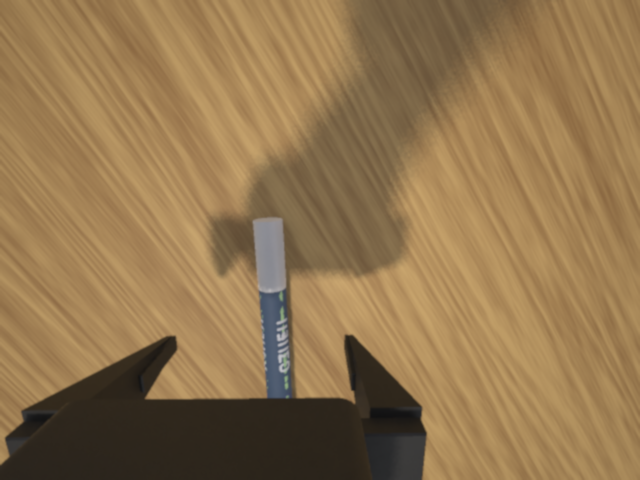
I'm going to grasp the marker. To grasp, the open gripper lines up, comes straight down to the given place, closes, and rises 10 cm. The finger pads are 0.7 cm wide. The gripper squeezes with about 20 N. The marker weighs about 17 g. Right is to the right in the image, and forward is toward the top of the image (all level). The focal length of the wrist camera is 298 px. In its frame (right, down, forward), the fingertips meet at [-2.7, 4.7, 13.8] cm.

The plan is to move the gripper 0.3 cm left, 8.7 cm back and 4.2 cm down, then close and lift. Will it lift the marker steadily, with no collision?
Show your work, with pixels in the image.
Open fingertips: [215, 425] and [331, 423]
Their height above the table: 0.7 cm
Way in: clear.
The fingers overlap it by 0.9 cm from their tips.
Width at the pads: 1.5 cm
Once gripped, the pads press on it head-on.
Weight: about 17 g
Center of mass: [275, 332], 6.8 cm horizontally from the middle of where it's gripped
The pads can hold that.
Answer: Yes
